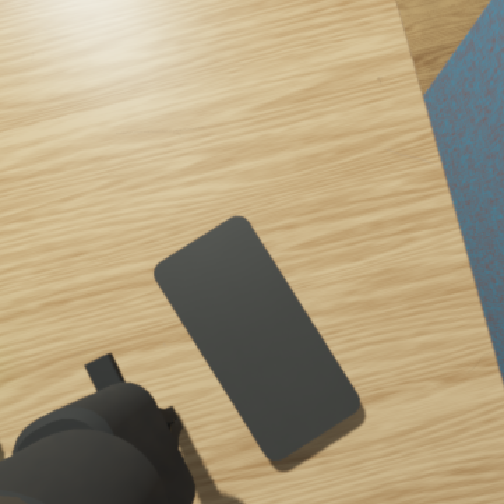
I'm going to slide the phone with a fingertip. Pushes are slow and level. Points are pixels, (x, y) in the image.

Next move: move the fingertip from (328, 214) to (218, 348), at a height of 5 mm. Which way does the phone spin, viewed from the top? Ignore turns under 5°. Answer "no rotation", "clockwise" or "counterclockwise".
counterclockwise
